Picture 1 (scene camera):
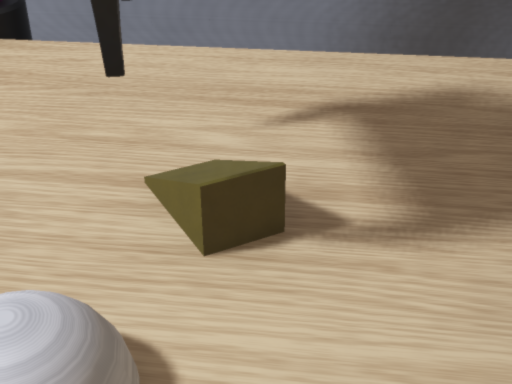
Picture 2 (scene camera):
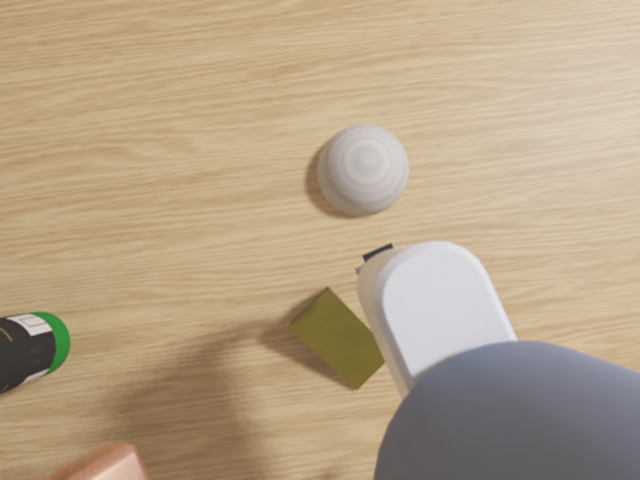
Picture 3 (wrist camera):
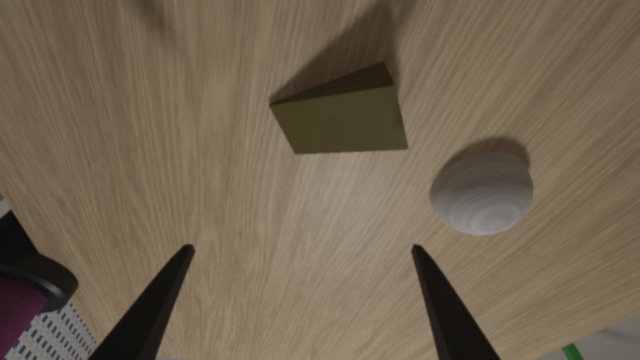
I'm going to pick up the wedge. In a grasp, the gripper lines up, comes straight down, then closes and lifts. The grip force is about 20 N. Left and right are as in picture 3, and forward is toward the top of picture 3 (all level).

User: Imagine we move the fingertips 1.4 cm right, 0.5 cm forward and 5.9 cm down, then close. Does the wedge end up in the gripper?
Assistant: No
